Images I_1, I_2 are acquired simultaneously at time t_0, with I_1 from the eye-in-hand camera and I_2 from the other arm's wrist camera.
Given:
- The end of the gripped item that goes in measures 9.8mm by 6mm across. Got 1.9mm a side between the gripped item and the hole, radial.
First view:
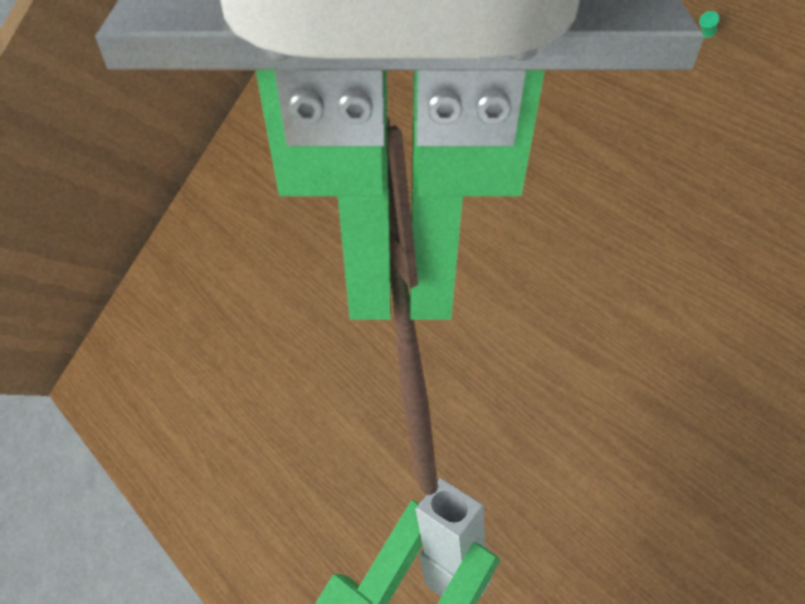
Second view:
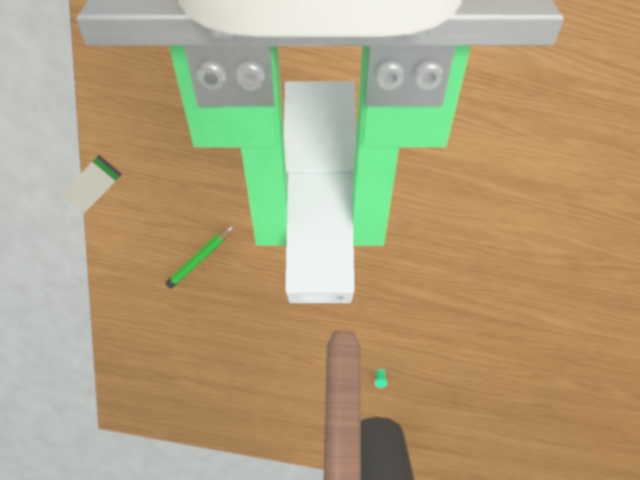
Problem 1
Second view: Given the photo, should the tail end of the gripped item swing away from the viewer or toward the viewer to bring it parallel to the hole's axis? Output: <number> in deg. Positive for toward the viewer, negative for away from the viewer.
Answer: -1
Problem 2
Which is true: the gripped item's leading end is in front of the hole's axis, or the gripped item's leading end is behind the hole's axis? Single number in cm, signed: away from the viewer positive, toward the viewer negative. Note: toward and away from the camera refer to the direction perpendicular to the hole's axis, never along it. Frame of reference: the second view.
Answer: -0.25
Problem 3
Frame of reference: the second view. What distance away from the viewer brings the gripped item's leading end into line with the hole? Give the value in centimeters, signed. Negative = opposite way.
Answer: 0.25
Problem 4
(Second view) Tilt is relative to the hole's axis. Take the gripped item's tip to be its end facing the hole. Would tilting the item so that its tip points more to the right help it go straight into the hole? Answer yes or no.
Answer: no
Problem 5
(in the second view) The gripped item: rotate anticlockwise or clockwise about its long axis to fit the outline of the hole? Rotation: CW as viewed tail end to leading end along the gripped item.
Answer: Anticlockwise
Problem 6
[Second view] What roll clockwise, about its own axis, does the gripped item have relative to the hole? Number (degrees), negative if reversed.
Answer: 26
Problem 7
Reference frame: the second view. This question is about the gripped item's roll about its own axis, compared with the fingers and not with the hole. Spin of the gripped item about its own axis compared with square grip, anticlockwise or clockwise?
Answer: Anticlockwise
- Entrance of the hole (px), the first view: (449, 506)
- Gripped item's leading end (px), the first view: (427, 487)
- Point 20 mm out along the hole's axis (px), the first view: (445, 476)
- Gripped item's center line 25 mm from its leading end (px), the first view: (422, 449)
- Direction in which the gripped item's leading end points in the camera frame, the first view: [0.09, 0.69, 0.72]
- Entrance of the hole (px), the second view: (319, 297)
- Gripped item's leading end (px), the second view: (343, 331)
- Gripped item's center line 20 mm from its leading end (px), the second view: (342, 407)
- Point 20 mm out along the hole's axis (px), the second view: (319, 369)
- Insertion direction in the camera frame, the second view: [0.00, -0.95, 0.31]
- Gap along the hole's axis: 1.00 cm
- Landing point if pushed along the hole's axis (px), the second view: (343, 296)
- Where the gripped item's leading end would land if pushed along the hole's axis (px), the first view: (429, 502)
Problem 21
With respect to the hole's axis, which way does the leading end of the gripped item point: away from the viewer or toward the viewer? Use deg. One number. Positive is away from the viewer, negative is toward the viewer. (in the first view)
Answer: 2
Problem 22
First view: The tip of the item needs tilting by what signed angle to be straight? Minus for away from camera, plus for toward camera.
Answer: +2°
